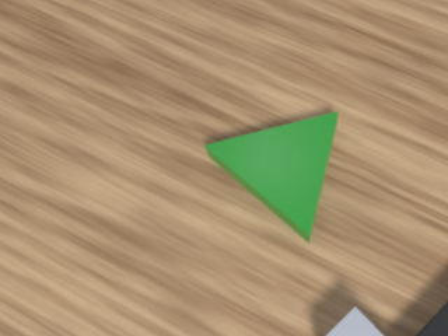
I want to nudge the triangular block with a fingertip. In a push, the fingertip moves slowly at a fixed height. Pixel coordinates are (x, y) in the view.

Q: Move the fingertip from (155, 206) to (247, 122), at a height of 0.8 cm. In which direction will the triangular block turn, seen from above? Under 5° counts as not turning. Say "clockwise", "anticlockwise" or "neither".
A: clockwise
